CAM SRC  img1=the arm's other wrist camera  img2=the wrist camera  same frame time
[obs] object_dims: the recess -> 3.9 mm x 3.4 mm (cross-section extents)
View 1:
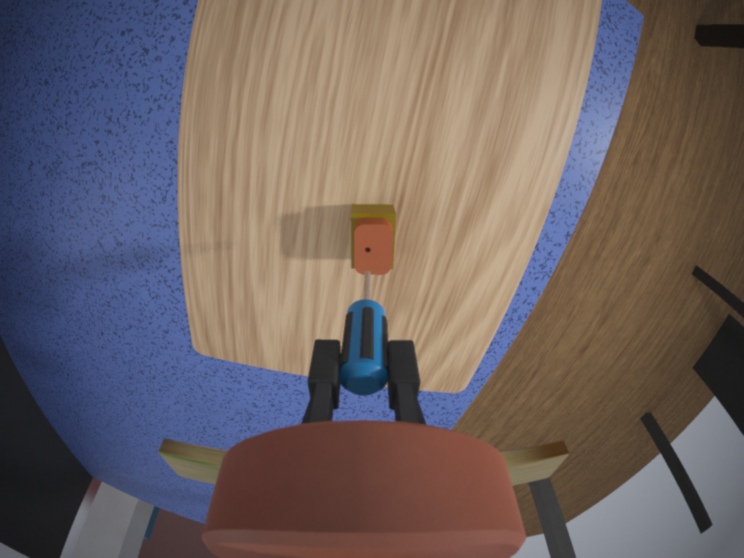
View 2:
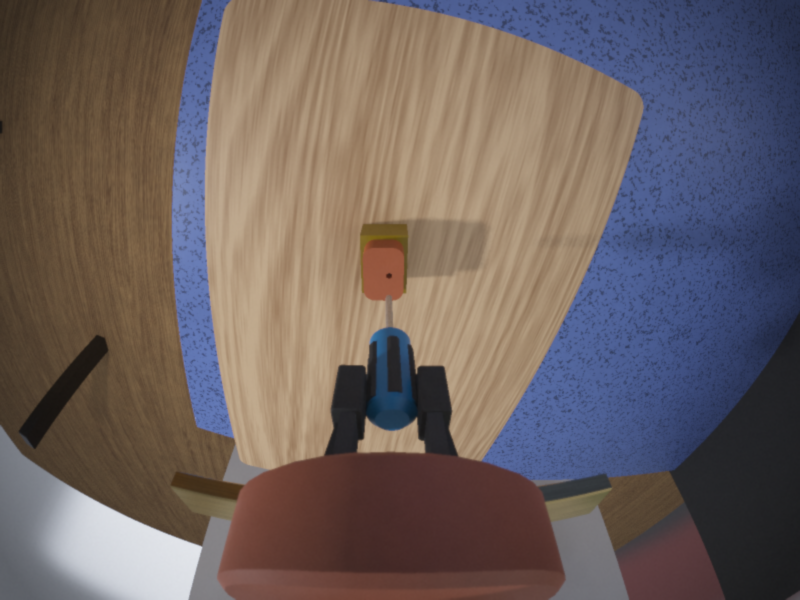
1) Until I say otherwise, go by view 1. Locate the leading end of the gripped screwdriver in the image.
(367, 272)
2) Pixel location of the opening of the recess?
(367, 250)
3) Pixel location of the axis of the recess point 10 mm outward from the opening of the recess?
(367, 256)
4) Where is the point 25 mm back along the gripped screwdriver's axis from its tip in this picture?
(366, 297)
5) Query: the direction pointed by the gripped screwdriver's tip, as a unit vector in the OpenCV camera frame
[0.01, -0.50, 0.87]
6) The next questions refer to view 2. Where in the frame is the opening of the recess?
(389, 276)
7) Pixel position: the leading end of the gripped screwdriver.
(388, 297)
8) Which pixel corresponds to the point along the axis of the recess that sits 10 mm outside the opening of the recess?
(389, 284)
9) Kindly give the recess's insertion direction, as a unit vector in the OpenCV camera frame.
[-0.01, -0.51, 0.86]
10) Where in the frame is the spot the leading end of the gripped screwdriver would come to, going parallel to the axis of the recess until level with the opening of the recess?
(389, 273)
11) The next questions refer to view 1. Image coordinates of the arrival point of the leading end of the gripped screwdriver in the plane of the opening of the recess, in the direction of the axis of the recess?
(367, 252)
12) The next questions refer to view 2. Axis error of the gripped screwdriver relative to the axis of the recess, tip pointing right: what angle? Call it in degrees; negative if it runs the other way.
-1
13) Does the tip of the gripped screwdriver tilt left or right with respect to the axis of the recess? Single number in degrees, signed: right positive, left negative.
-1
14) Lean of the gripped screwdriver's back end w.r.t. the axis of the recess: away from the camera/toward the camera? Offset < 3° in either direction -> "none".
none
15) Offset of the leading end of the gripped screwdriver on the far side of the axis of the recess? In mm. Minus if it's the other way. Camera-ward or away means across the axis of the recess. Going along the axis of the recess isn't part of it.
-1
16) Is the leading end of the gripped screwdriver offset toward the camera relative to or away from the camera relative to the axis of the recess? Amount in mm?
1 mm toward
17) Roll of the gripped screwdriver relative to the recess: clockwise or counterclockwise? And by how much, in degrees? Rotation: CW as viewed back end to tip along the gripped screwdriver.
Can't tell exactly from this view: somewhere between 36° clockwise and 8° counterclockwise. A closer look or another angle would help.
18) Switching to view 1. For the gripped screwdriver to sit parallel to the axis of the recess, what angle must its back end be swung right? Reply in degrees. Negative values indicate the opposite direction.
1
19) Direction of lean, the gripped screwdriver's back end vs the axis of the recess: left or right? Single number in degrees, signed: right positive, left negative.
-1
